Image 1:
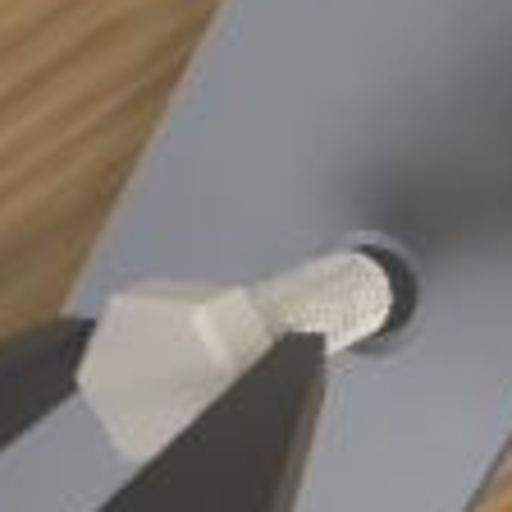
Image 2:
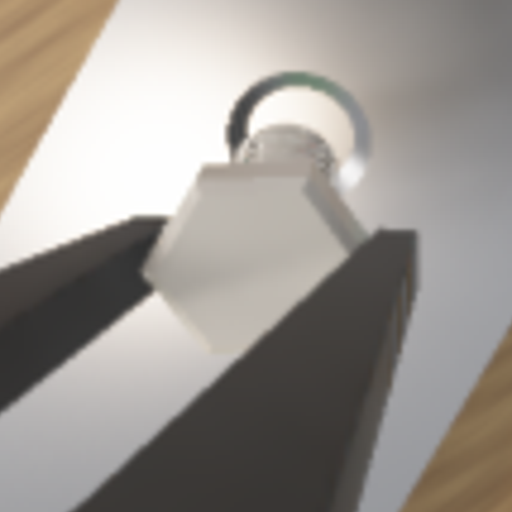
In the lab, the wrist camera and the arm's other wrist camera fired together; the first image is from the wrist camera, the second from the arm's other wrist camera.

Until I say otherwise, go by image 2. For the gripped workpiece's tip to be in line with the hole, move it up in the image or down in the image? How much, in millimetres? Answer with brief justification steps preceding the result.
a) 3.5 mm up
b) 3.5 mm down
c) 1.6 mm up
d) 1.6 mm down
Tip at (286, 166), hole at (298, 139)
Gap along the axis ≈ 5.4 mm
Pushed straight in, it lands at (298, 153)
Its miss has a component of 14.2 px down in the image
Scale that way ≈ 9.07 px/mm
Offset = 14.2 / 9.07 = 1.6 mm
Answer: c
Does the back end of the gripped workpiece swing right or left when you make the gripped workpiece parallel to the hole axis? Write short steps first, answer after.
Tip at (286, 166)
30 mm back along its center line: (261, 253)
If it were straight, that would be at (207, 254)
The difference has a component of 52.1 px right
At about 12.19 px/mm, that's 52.1 / 12.19 = 4.3 mm
Its back end leans asin(4.3 / 30) = 8° that way, so its tip points left
Answer: Left
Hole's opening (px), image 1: (368, 293)
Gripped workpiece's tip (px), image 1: (351, 292)
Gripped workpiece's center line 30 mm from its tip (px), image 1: (184, 372)
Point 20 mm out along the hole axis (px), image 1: (296, 344)
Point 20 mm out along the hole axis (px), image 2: (252, 189)
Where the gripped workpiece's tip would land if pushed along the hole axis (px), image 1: (369, 280)
